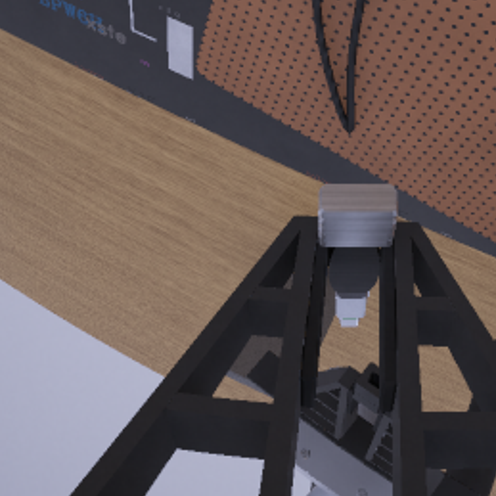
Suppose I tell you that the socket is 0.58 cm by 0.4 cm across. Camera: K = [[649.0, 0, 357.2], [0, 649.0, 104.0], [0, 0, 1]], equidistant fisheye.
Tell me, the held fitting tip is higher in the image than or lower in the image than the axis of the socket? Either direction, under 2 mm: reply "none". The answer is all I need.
none
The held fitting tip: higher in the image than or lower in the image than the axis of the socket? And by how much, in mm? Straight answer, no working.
Lower, 0.5 mm
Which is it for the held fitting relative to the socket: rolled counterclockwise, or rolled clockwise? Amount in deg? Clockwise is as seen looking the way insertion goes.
Can't tell exactly from this view: somewhere between 20° counterclockwise and 50° counterclockwise. A closer look or another angle would help.
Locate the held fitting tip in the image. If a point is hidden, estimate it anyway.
[349, 322]
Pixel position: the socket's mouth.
[376, 380]
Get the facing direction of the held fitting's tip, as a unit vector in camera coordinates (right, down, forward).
[-0.04, 0.63, 0.77]
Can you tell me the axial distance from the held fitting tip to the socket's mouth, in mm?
58.8 mm
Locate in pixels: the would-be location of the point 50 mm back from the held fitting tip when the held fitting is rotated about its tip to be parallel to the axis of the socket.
[356, 225]
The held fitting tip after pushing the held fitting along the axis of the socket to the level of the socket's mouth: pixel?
[344, 382]
